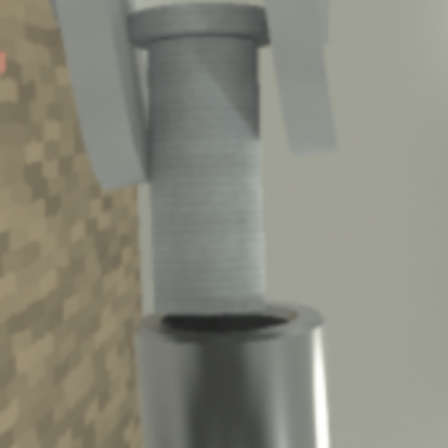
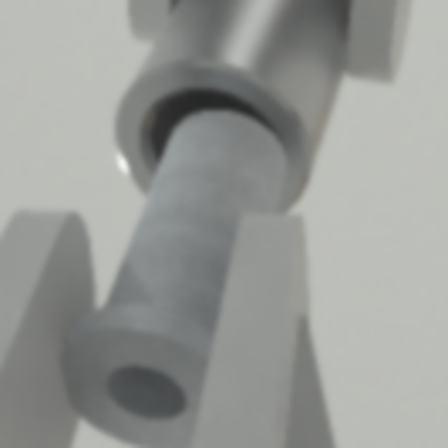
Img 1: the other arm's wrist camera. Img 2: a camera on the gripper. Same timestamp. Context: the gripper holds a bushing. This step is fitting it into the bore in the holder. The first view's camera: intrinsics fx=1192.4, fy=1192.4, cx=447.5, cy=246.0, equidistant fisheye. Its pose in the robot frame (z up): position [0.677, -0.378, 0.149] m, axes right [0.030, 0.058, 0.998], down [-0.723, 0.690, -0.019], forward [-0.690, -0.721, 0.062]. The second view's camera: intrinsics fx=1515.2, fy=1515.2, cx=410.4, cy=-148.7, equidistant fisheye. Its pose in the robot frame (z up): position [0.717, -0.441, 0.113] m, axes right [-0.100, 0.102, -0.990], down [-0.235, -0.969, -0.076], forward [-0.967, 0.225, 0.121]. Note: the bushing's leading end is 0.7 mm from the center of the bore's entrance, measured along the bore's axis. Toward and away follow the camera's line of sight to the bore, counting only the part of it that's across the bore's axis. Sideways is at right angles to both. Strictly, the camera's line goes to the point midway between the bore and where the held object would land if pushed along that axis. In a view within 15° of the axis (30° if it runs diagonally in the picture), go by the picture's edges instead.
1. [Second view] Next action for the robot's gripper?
Swing the bushing's tail end 3° to the left and 6° nearer to the camera, pivoting on its tip. Move the bushing 0.001 m to the left and 0.001 m further from the camera. Then guide it straight in.

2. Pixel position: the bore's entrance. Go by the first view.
[229, 317]

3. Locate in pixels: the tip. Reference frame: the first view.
[210, 309]

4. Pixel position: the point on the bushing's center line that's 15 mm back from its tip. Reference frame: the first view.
[203, 112]

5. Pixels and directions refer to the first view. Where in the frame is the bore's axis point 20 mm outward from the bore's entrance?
[219, 53]

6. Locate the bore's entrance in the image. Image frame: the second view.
[210, 150]

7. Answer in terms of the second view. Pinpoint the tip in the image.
[227, 157]

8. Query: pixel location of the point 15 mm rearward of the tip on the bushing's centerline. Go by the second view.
[176, 307]

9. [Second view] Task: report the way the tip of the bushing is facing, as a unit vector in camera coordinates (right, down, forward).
[0.13, -0.48, 0.87]

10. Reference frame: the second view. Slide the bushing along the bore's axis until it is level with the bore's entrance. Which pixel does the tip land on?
[230, 152]

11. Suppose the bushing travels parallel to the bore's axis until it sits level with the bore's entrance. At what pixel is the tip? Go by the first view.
[210, 318]

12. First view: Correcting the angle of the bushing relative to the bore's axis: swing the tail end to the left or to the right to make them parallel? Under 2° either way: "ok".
ok

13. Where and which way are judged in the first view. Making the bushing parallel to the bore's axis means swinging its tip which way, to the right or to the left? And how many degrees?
right, 1°
